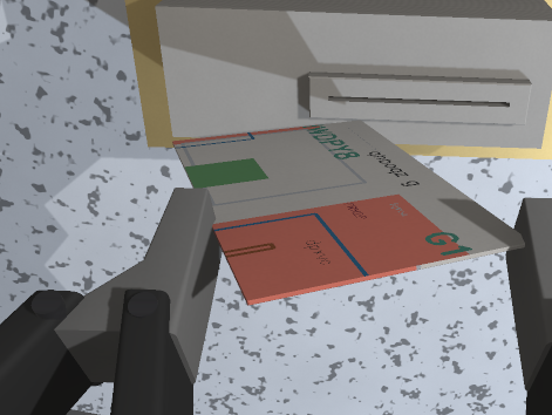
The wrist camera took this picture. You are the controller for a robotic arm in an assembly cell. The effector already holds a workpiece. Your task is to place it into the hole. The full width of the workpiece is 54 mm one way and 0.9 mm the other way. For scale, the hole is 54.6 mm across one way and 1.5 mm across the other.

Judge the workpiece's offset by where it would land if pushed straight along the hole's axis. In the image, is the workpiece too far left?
Yes
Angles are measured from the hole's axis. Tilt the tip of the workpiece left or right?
Right
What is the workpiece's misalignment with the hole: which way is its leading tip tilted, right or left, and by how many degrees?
Left, 22 degrees
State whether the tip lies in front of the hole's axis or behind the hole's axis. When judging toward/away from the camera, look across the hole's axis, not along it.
Behind
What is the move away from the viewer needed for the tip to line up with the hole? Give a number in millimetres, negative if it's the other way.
-7.7
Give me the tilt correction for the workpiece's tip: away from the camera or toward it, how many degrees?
Toward the camera, 9°
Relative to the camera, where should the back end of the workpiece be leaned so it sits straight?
Away from the camera
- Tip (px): (271, 131)
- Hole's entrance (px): (419, 101)
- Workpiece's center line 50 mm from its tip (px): (331, 195)
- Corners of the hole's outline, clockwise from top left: (330, 96), (507, 102), (506, 107), (330, 101)
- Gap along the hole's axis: 15.4 mm
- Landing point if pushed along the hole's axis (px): (278, 110)
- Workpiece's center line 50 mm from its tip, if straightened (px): (239, 224)
